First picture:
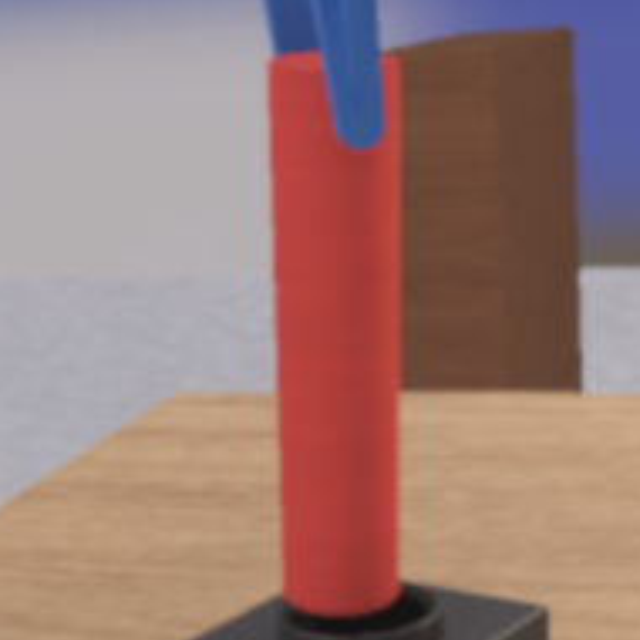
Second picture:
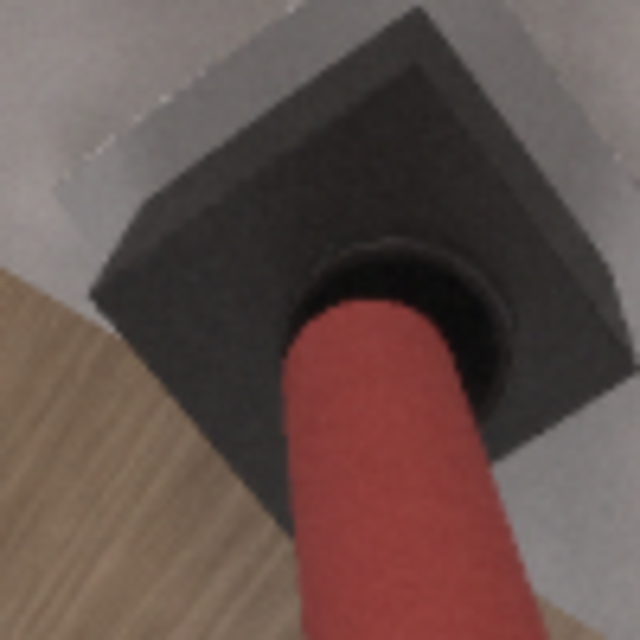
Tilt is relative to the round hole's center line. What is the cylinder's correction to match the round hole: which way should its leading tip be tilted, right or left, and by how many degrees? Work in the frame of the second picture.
Right, 6 degrees
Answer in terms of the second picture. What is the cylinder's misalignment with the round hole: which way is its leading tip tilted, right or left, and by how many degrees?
Left, 6 degrees
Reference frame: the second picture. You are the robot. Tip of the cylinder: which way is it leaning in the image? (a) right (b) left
b
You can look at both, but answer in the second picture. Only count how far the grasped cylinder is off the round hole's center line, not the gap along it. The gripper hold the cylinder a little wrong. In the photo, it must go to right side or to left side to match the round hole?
Right side
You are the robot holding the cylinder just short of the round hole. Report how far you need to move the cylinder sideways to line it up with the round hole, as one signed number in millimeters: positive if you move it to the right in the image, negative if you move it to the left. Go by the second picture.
+4 mm
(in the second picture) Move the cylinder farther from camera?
No
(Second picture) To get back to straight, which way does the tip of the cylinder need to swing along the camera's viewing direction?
Toward the camera
